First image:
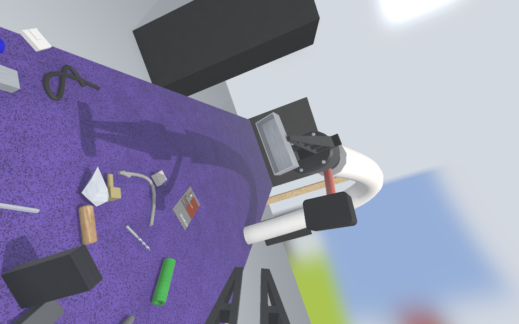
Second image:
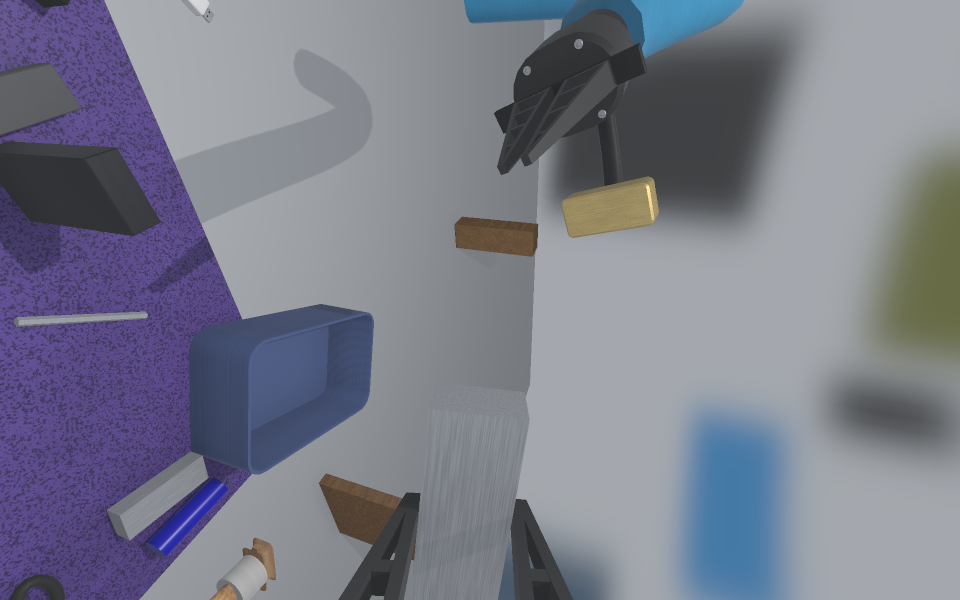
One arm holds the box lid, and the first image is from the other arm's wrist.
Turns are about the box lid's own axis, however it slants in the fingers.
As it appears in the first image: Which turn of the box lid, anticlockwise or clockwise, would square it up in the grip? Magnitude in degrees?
3.4° clockwise
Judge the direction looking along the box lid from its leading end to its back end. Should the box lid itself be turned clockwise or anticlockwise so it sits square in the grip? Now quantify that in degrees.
3.4° clockwise
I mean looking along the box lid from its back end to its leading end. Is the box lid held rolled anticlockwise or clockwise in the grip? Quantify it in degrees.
3.4° clockwise
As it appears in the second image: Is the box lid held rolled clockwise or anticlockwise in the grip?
Clockwise
